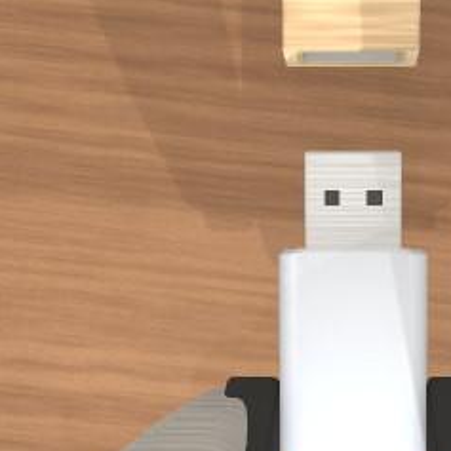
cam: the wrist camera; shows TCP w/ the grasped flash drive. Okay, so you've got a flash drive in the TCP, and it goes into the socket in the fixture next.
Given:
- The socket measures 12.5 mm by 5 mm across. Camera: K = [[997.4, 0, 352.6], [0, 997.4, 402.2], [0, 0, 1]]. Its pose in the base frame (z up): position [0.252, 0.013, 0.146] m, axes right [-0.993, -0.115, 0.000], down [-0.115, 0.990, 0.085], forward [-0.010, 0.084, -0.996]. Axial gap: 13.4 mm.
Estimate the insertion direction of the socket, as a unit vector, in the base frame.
[0.12, -0.99, 0.00]
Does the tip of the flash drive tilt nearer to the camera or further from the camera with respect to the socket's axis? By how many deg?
0°
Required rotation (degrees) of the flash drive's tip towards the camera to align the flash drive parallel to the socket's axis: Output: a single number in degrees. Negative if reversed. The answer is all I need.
0
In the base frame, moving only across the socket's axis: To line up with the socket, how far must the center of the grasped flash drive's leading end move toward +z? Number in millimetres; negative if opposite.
-5.8
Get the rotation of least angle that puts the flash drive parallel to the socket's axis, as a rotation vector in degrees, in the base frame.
[0, 0, 0]
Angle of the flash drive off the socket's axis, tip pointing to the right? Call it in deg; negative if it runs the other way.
0
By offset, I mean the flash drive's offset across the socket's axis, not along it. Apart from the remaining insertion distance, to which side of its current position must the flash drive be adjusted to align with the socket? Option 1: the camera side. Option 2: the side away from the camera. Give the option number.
2
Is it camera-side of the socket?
Yes.
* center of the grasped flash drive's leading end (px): (353,154)
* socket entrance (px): (351,57)
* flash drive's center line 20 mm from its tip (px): (353,314)
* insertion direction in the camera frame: [0.00, -1.00, -0.09]
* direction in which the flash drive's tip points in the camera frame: [0.00, -1.00, -0.09]
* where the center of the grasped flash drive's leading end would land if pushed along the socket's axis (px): (353,44)
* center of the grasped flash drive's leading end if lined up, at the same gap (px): (351,161)
